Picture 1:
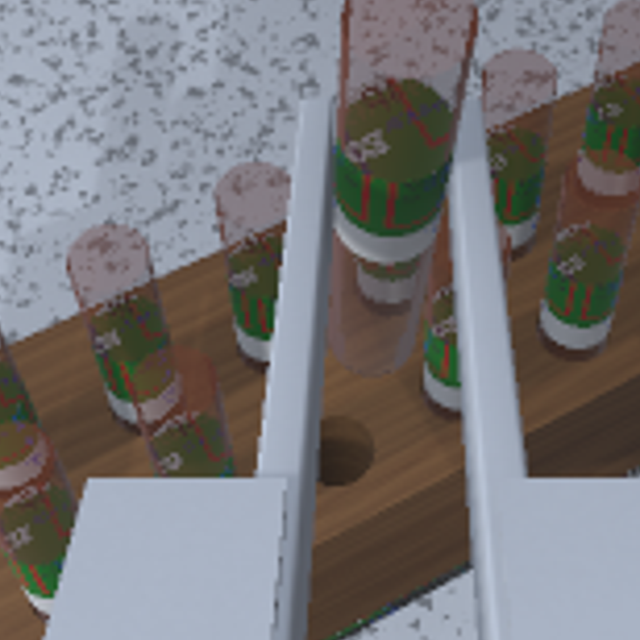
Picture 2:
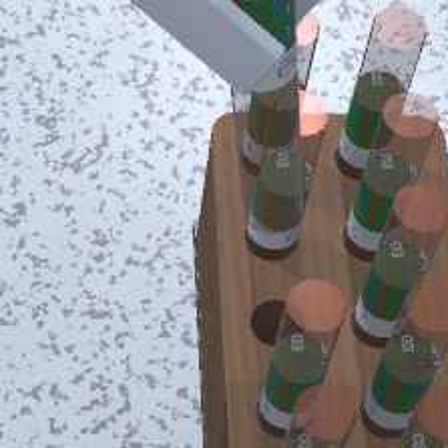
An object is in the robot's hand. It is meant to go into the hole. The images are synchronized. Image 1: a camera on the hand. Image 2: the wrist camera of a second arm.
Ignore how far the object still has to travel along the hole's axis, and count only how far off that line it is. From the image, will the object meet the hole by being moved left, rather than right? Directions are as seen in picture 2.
No
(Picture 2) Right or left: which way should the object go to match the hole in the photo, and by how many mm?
Right, 6 mm
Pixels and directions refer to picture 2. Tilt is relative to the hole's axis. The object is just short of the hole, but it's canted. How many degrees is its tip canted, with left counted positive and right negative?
-11°
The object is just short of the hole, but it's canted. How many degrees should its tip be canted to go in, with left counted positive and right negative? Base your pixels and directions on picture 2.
+11°
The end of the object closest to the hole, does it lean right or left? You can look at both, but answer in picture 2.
It leans right.
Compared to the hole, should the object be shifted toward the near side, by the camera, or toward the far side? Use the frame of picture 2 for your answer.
Toward the far side, 5 mm.
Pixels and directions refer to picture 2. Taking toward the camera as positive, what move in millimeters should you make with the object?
-5 mm
